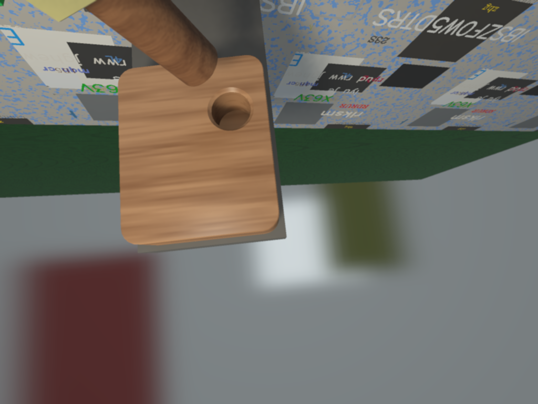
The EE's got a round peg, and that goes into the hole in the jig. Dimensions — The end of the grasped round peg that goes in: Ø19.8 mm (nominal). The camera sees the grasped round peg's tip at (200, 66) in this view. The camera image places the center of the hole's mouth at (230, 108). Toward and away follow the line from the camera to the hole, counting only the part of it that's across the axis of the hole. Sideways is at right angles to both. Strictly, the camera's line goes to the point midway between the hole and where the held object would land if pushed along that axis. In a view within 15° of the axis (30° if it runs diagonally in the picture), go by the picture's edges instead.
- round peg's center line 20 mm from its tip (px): (167, 36)
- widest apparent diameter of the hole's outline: 40 px
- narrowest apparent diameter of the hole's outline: 37 px
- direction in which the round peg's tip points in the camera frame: [0.40, 0.13, 0.91]
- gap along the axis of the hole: 25 mm
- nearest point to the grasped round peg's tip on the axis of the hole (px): (221, 81)
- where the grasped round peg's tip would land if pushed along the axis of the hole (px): (213, 96)
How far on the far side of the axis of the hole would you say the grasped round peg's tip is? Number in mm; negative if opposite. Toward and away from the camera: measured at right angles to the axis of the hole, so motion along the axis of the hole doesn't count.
10
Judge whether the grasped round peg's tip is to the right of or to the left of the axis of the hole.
left
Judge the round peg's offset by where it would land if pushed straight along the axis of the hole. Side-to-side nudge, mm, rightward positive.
6 mm
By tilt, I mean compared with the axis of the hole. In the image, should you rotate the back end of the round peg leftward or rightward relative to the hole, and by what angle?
Rightward, 21°
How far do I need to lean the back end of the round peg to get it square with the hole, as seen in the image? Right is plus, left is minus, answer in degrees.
21°
